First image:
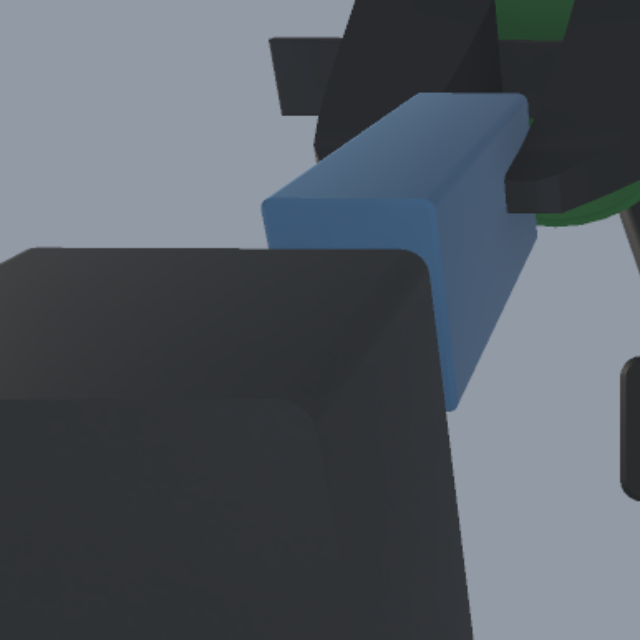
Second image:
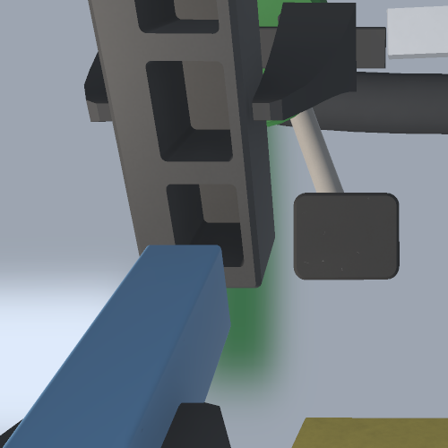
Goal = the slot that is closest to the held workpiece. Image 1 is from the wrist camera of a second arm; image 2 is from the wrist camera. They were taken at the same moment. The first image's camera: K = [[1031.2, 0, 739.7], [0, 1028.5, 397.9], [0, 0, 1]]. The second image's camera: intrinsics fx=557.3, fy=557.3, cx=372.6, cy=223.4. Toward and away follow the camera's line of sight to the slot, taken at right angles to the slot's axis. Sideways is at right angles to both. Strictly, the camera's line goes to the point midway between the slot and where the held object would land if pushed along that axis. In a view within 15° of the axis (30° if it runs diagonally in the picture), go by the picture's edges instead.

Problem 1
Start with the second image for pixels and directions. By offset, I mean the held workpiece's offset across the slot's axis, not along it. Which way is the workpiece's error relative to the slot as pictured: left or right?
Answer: Right
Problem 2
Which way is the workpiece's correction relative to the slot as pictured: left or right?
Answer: Left
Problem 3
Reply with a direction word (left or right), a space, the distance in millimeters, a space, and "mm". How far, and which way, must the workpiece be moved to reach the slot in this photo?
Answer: left 3.7 mm
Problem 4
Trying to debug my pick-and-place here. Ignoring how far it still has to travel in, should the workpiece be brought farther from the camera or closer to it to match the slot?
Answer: Closer
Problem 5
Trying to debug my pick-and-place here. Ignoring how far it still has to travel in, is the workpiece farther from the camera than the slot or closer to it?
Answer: Farther
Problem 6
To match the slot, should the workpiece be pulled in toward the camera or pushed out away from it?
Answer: Pulled in
